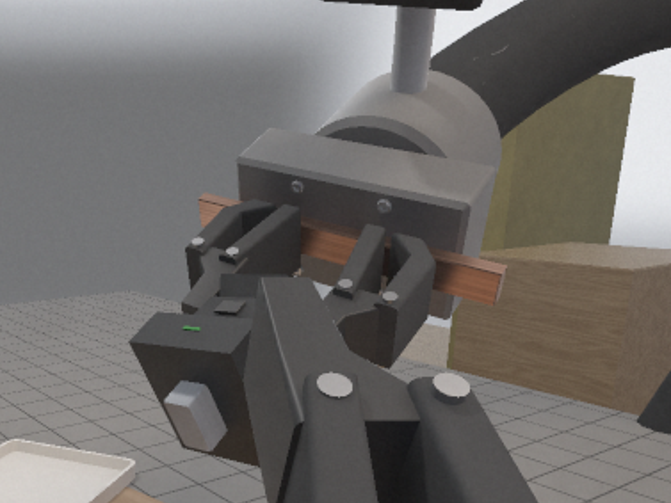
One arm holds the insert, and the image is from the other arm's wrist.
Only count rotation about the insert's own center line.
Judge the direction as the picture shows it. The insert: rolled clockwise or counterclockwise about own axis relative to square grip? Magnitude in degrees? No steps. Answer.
counterclockwise, 17°
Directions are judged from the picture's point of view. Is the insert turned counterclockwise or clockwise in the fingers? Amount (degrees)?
counterclockwise, 17°
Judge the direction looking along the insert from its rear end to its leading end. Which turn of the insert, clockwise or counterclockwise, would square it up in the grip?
counterclockwise
